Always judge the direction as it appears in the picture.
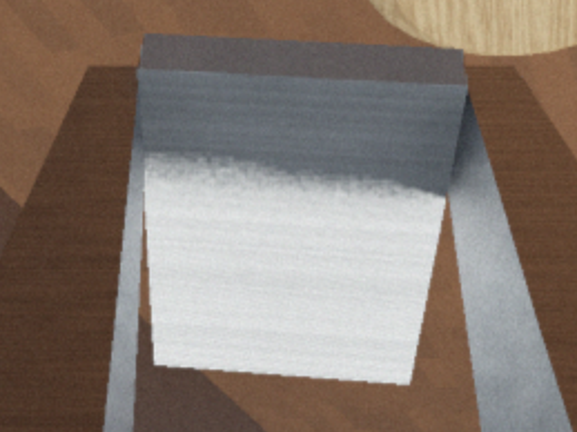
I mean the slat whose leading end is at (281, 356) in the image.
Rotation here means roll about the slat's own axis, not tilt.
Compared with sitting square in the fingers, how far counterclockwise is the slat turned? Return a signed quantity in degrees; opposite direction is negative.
-4.2

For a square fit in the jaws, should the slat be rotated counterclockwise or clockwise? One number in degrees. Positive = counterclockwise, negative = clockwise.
4.2
